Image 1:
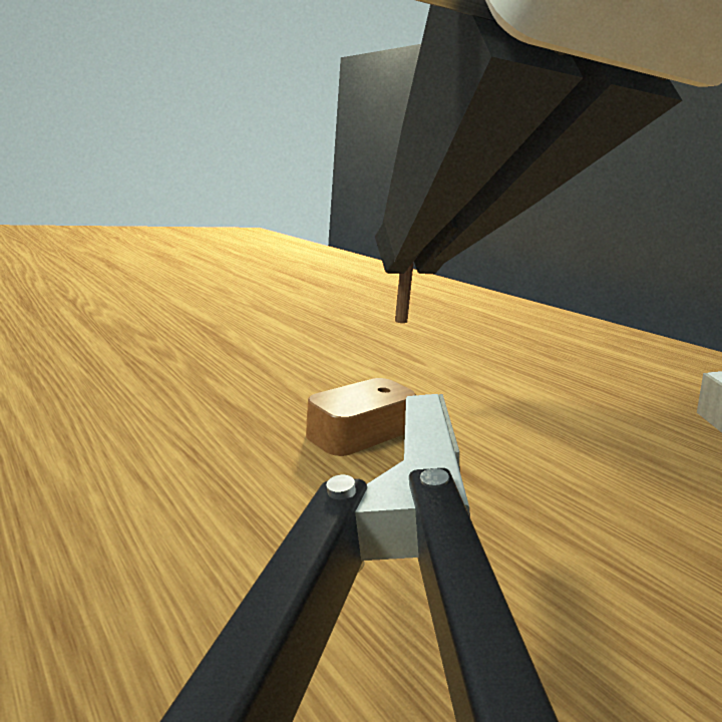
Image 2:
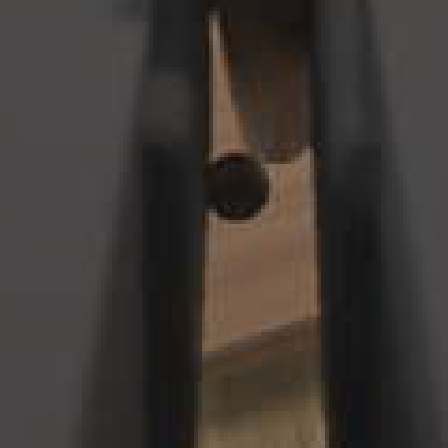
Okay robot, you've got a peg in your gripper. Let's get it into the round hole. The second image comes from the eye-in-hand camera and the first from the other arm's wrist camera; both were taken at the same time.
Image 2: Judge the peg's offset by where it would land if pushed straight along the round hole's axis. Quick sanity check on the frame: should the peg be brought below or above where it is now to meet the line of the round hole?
Above
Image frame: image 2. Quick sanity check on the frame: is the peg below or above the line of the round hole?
Below
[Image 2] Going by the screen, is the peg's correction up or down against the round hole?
The correction is up on the screen.
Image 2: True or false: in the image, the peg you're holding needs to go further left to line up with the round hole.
True
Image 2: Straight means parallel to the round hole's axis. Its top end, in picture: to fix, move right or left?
right
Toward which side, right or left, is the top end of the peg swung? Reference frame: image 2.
left
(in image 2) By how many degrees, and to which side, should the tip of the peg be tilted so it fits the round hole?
2° to the left
